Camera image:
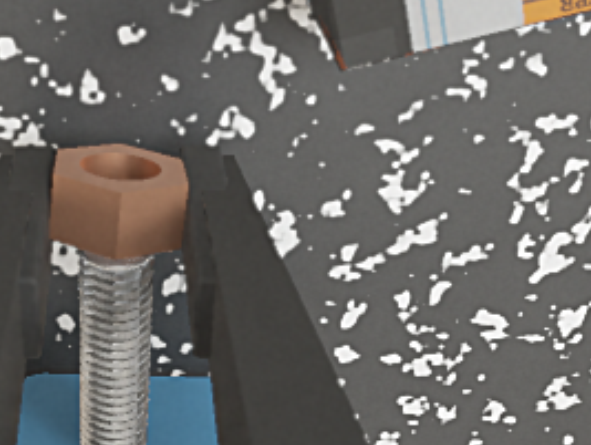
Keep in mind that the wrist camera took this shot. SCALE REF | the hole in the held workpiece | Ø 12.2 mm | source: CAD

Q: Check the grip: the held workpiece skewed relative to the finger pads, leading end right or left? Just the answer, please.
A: Left

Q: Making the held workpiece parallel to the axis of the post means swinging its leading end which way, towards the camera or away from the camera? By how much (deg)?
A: 12 degrees away

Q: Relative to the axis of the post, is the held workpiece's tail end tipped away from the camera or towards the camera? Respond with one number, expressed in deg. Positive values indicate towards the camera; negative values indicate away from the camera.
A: -12

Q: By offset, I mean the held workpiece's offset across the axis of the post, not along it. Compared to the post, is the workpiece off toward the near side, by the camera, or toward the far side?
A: Toward the near side, 1.3 mm.

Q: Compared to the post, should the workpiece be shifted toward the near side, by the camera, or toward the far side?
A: Toward the far side, 1.3 mm.

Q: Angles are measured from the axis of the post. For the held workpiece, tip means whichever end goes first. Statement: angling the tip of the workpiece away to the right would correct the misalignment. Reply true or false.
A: true

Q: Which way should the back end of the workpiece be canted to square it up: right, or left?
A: It should be canted left.
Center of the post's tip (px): [116, 244]
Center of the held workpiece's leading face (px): [114, 230]
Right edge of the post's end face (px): [153, 244]
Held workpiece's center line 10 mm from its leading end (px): [120, 167]
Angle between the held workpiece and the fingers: 102 degrees
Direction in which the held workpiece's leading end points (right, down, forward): [-0.09, 0.97, 0.25]
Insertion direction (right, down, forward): [-0.01, 0.90, 0.44]
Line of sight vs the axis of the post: 54 degrees
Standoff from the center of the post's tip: 3.5 mm
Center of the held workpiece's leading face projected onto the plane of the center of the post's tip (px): [114, 248]
